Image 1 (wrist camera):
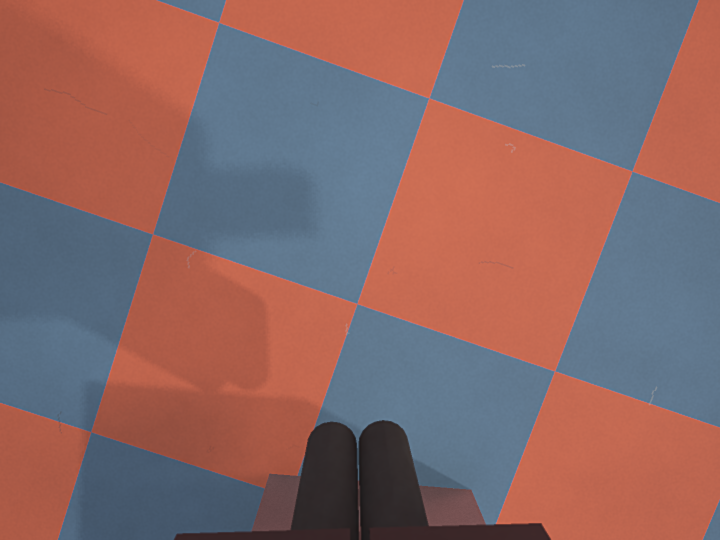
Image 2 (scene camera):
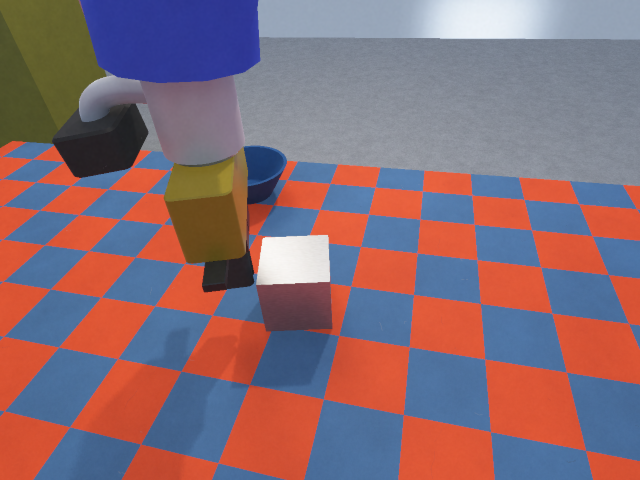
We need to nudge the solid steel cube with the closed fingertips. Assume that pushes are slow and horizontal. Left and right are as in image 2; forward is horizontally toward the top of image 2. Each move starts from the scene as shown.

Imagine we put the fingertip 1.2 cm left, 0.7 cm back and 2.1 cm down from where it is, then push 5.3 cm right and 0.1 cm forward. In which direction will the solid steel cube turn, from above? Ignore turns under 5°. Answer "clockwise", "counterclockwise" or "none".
counterclockwise

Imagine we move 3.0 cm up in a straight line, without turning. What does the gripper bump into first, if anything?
Nothing

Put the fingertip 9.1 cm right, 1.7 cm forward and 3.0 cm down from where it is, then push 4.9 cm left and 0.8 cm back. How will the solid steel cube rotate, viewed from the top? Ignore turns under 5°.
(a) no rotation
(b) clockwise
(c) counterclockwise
c

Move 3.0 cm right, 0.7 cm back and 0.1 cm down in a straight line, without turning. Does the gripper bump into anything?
Yes

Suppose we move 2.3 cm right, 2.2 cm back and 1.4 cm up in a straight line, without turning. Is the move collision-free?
No

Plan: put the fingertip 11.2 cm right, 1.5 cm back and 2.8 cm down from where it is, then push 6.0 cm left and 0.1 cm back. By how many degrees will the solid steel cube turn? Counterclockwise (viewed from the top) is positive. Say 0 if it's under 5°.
-14
